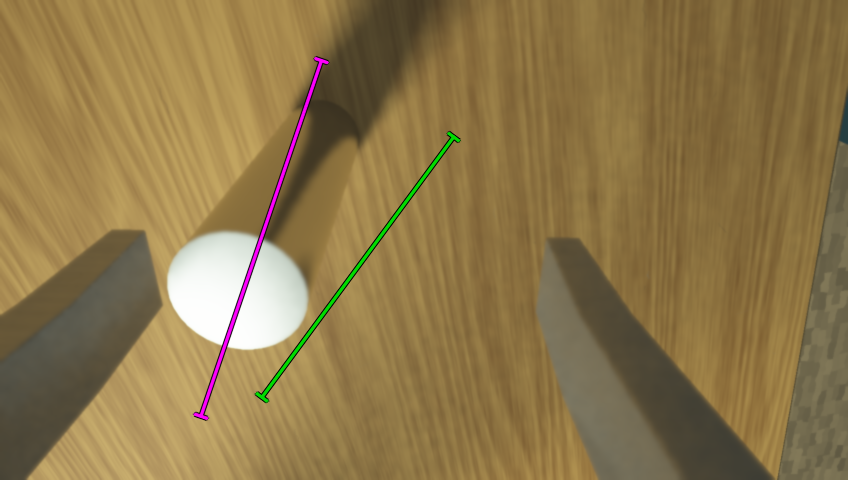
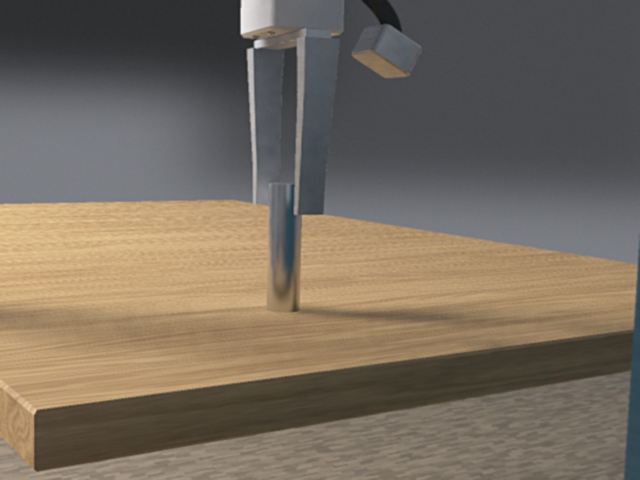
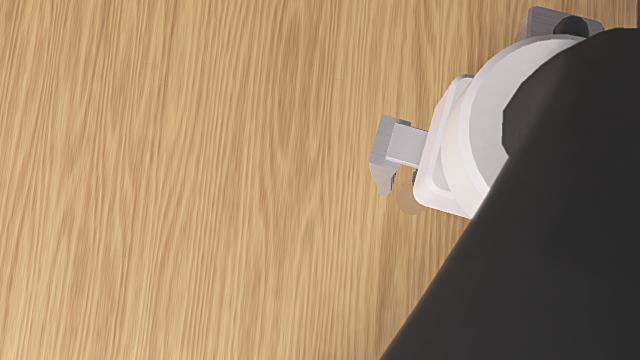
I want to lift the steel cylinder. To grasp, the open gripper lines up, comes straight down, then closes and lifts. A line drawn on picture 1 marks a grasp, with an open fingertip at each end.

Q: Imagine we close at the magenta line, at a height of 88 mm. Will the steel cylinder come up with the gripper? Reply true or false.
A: true

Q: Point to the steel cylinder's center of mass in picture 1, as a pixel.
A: [292, 192]
